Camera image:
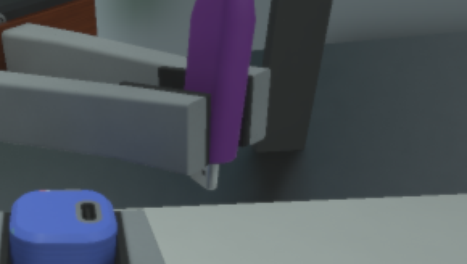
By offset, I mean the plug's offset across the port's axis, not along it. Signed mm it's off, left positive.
-22.6 mm

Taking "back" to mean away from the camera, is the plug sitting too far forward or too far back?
too far back

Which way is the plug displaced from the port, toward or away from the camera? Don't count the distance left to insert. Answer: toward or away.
away

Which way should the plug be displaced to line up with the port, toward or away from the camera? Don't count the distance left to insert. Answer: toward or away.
toward

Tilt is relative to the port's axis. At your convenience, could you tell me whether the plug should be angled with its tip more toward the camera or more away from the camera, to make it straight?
Toward

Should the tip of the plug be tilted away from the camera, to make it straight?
No

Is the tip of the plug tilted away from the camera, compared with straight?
Yes

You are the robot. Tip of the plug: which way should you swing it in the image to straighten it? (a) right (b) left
b

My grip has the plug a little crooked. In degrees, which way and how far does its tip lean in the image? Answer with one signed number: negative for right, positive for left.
-3°

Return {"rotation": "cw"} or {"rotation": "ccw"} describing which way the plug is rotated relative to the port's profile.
{"rotation": "ccw"}

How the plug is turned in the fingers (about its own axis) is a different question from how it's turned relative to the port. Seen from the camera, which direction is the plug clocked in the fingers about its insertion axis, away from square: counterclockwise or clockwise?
clockwise
